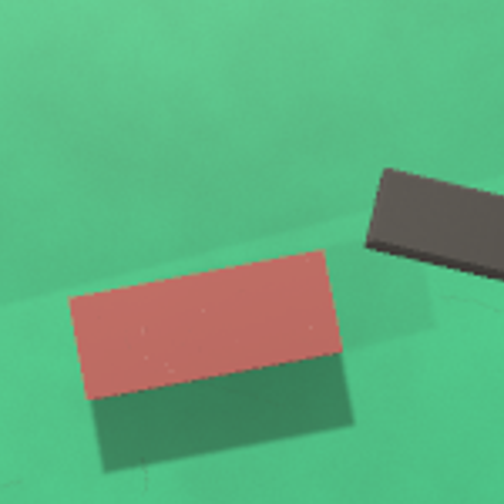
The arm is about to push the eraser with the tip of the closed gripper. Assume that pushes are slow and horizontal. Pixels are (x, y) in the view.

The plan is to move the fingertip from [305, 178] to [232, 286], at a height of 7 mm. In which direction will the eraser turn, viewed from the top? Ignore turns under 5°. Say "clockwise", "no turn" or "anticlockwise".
clockwise
